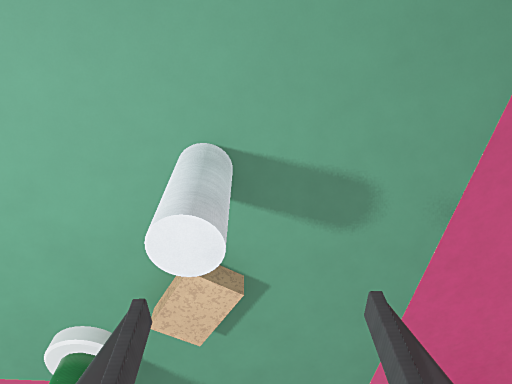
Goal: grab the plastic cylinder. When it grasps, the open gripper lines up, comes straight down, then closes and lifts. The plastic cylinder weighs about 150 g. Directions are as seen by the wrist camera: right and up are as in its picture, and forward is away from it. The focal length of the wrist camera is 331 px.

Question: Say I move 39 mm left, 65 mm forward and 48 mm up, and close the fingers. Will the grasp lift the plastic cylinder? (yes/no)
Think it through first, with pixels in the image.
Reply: Open fingertips: [118, 190] and [264, 186]
Their height above the table: 74 mm
Way in: clear.
The fingers overlap it by 26 mm from their tips.
They meet a corner or a slope.
That's too steep for friction to hold.
Answer: no
